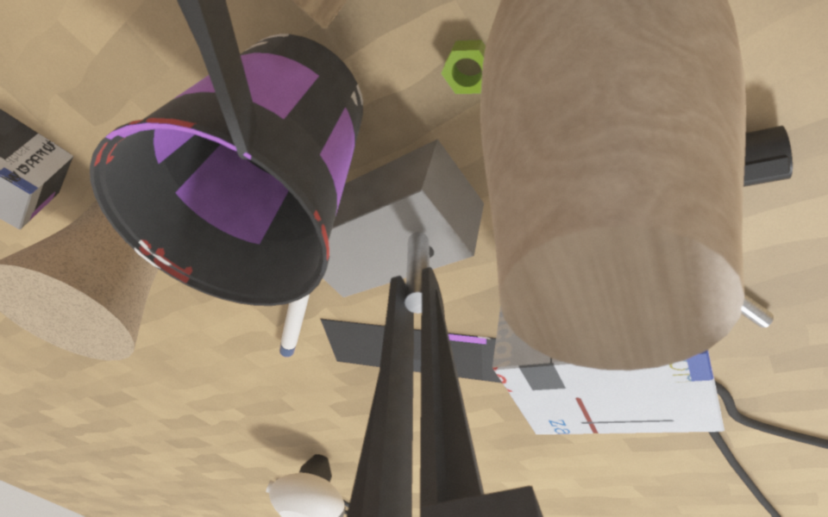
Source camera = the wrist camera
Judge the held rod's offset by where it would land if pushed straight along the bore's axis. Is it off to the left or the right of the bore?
left

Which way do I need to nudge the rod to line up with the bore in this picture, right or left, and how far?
Right, 2.7 mm

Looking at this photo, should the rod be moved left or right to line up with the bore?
It should be moved right.

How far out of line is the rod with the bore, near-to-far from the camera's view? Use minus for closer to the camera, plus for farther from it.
-7.3 mm

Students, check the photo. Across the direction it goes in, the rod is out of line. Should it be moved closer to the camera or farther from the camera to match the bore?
Farther

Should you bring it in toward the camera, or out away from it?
Out away from it

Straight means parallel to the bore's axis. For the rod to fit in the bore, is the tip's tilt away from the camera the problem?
Yes

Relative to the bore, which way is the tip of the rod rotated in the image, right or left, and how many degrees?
Left, 8 degrees
